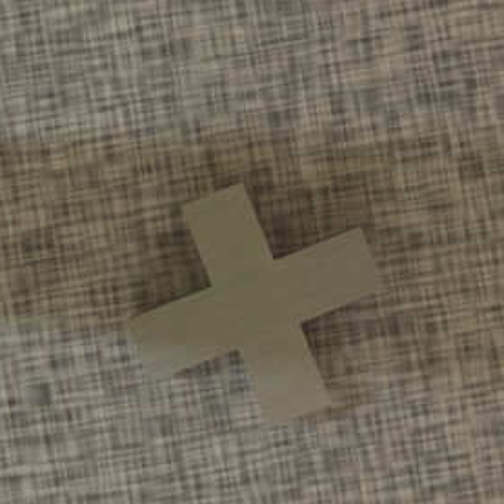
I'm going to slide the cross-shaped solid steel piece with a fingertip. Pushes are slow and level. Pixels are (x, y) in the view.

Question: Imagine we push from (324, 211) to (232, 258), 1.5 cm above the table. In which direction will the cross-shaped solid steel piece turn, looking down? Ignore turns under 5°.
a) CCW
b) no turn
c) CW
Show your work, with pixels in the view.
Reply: In the view, it goes mostly left.
The center of mass is at (255, 302).
The push's line passes above the center of mass.
Pushing left, above the center of mass, turns it counterclockwise.
Answer: a
